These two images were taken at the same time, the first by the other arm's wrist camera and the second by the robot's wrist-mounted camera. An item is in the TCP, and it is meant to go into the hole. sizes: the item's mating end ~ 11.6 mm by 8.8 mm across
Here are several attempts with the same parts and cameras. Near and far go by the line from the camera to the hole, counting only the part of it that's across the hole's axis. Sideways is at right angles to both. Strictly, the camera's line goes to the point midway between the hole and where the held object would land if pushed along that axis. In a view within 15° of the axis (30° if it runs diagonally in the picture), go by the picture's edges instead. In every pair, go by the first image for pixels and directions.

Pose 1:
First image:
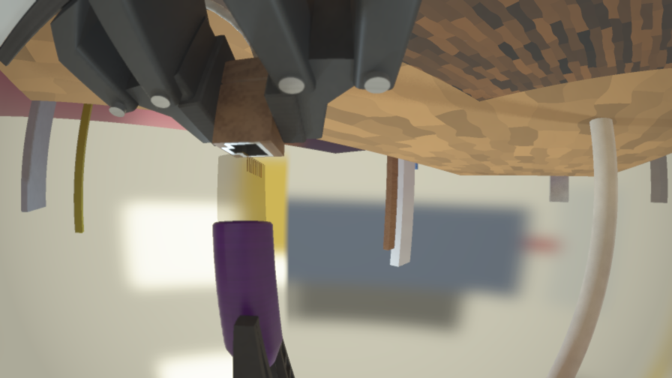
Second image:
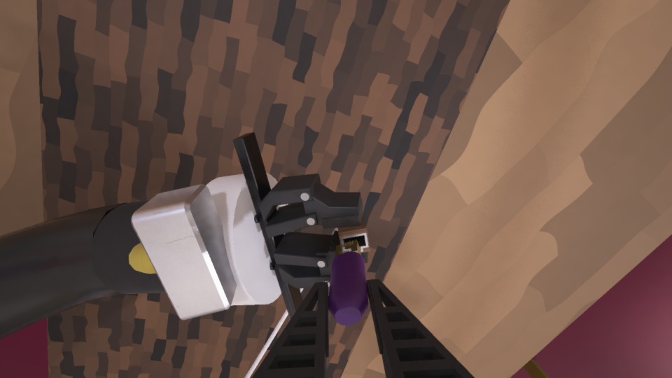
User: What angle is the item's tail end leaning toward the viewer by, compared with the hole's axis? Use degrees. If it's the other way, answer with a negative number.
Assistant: 5.2
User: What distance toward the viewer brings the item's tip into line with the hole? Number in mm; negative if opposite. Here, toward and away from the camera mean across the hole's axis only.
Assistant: -3
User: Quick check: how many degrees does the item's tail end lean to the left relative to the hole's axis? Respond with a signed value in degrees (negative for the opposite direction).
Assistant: -2.3
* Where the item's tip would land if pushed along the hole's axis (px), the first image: x=243, y=146
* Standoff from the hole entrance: 3 mm

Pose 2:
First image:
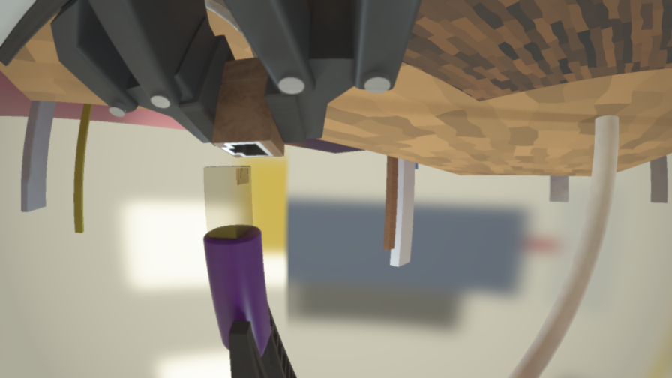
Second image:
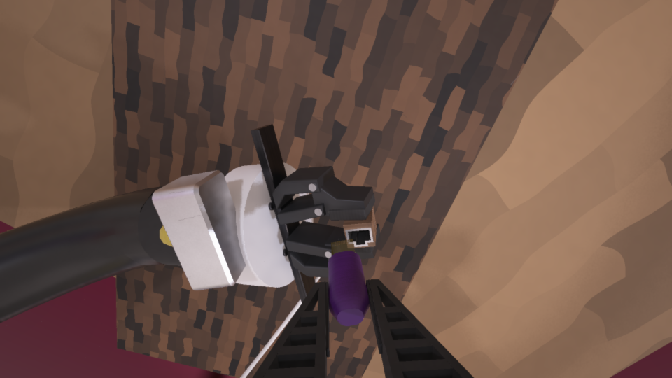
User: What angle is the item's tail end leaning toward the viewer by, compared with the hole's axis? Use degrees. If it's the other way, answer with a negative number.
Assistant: -10.3
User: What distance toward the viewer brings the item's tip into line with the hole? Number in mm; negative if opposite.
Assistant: -7
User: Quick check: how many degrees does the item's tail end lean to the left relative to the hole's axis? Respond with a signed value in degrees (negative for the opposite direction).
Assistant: -4.2
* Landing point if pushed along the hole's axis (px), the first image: x=231, y=141
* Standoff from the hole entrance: 6 mm

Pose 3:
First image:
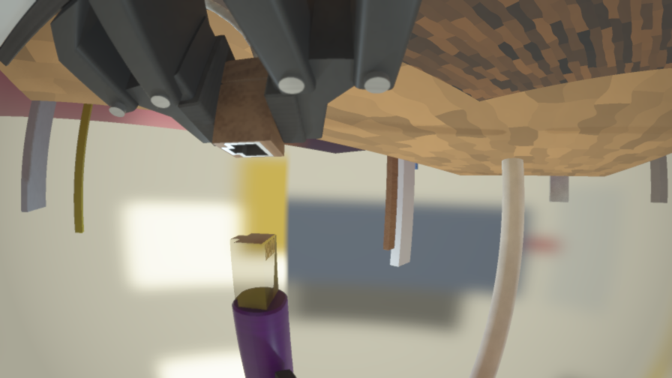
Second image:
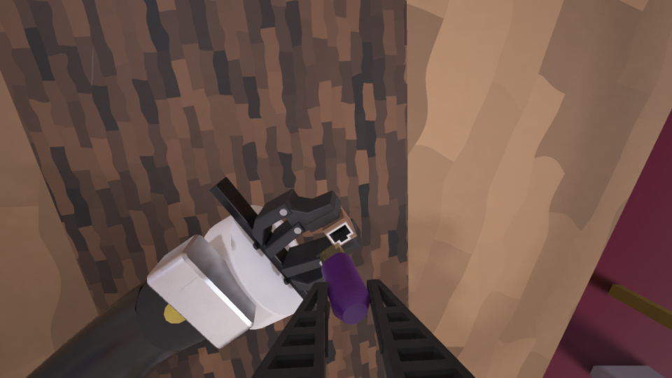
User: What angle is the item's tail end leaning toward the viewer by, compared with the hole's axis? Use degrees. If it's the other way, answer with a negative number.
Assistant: -6.2
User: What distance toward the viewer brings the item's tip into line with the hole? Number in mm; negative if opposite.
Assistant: -7
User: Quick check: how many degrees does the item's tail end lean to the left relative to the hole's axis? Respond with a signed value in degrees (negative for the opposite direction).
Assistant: -1.9
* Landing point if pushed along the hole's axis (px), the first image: x=259, y=143
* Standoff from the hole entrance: 22 mm

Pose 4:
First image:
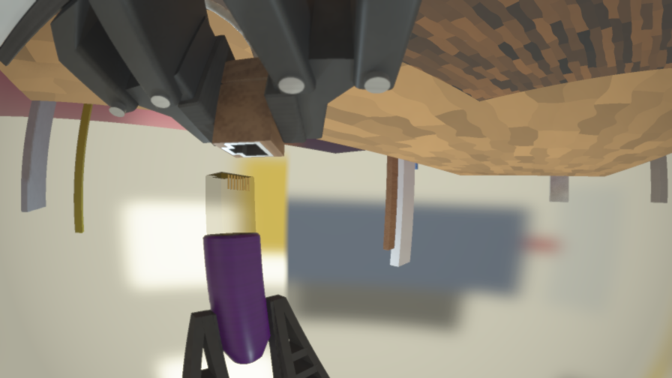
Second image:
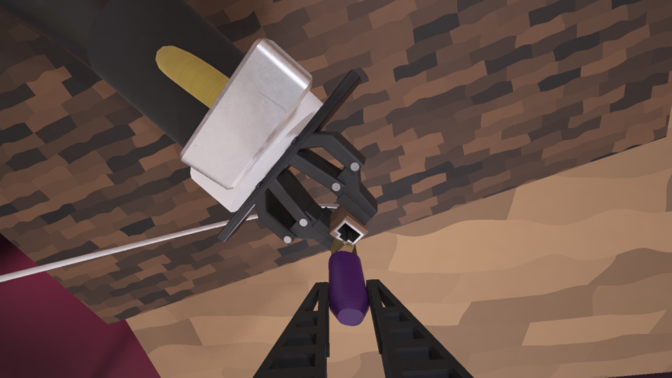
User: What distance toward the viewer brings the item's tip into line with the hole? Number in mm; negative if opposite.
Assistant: 2
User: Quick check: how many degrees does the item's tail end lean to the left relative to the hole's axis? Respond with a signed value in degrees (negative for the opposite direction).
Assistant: -2.9
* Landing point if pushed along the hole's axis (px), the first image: x=232, y=151
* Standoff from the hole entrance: 7 mm
